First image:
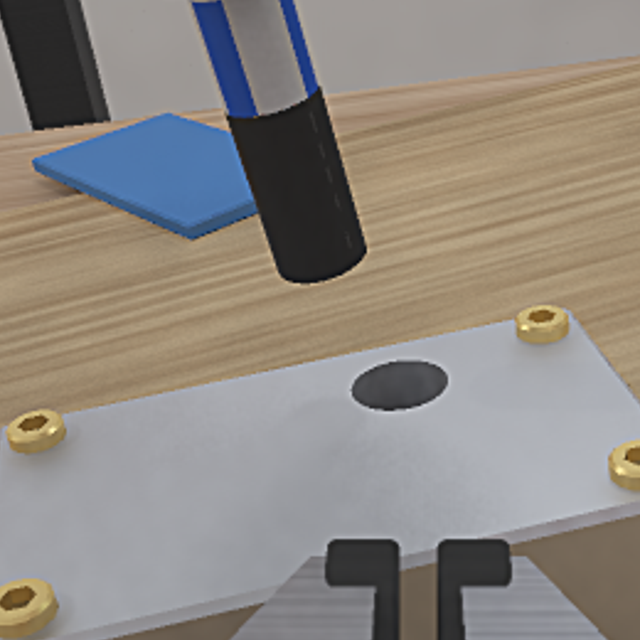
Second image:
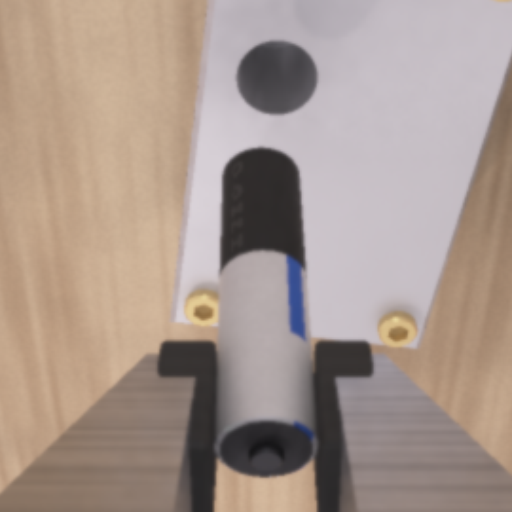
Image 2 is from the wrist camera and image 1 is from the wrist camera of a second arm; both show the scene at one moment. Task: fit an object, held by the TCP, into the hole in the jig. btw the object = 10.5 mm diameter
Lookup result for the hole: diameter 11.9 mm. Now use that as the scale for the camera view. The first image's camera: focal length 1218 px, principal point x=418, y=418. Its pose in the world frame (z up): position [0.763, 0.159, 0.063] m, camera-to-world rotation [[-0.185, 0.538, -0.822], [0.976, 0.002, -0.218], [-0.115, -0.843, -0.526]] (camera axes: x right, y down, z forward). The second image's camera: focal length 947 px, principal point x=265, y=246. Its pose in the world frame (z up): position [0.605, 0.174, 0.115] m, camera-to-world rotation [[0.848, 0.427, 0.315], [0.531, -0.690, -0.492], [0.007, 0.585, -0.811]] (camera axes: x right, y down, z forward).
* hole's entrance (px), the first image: x=399, y=384
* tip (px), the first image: x=323, y=262
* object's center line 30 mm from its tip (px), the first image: x=242, y=2
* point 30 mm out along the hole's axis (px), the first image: x=365, y=147
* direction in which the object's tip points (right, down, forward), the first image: [0.23, 0.80, 0.56]
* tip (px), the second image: x=261, y=176
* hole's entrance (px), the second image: x=277, y=78
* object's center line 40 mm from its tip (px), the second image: x=265, y=418
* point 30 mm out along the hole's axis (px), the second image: x=281, y=189
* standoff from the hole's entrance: 17.1 mm
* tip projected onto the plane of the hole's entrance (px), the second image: x=260, y=116
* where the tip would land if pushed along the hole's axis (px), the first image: x=345, y=390

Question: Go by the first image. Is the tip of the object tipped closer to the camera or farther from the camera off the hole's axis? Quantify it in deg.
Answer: farther, 2.3 degrees

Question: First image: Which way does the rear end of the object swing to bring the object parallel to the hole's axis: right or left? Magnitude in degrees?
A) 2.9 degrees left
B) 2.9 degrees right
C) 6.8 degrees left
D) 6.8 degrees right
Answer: D

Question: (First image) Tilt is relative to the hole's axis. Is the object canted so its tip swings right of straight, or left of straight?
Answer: Right

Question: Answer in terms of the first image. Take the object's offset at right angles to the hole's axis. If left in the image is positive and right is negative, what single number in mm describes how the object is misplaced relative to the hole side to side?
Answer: +6.6 mm

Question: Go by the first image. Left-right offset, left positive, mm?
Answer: 6.6 mm

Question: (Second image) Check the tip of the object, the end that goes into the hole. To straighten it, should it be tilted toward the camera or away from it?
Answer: Away from it

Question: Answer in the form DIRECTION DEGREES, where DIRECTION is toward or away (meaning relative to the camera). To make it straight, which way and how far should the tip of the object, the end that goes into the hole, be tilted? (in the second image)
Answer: away 7.2
